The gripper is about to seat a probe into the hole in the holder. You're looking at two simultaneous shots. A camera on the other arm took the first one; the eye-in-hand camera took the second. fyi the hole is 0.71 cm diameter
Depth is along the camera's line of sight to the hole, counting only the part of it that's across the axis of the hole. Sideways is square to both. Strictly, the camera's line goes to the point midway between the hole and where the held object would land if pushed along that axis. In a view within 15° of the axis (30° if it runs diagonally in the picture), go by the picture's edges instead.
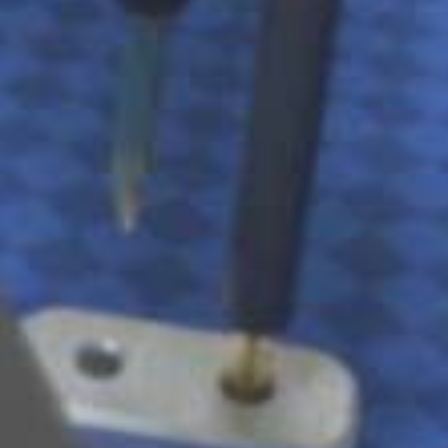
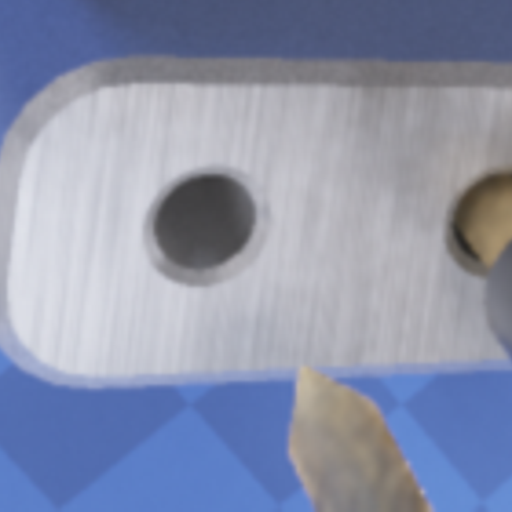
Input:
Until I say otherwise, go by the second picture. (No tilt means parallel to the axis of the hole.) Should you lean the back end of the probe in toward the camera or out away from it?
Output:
toward
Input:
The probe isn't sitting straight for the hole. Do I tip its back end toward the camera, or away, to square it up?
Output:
Toward
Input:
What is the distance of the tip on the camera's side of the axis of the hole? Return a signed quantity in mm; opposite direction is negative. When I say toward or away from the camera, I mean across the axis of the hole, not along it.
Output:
-1
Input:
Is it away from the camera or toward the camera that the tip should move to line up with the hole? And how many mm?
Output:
Toward, 1 mm
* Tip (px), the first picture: [125, 229]
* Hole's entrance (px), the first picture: [101, 359]
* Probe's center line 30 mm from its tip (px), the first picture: [145, 53]
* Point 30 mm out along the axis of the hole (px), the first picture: [117, 192]
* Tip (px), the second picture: [305, 372]
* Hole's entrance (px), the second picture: [207, 226]
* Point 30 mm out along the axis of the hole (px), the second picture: [299, 406]
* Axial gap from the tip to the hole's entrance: 24 mm
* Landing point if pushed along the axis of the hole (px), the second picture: [230, 231]
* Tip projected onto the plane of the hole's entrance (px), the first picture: [111, 363]
